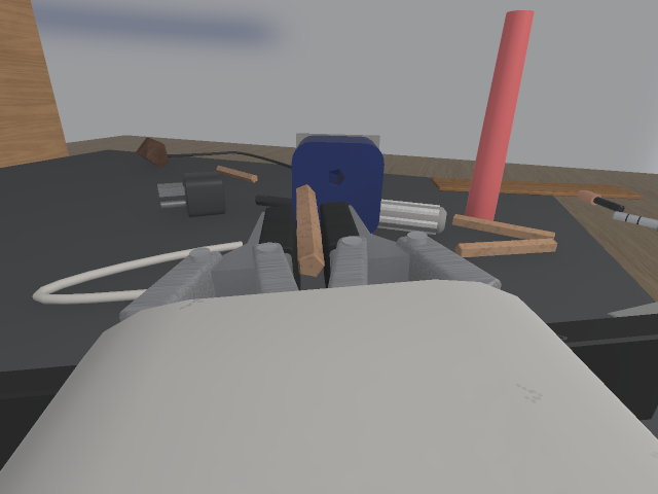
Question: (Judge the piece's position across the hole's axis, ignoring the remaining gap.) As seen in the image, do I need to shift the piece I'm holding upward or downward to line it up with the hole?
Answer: downward
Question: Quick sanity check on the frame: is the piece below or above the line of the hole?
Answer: Above
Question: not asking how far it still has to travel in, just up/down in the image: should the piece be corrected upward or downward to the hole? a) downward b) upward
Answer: a
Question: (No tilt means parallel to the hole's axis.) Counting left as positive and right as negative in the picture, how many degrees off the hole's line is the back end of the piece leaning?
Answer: -5°
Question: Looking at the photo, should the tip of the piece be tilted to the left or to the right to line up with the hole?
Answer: To the right.
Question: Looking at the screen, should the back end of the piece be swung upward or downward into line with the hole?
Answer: upward
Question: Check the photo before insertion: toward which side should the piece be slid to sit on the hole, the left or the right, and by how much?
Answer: The right, 14.1 mm
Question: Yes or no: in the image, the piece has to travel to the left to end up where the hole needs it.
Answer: No
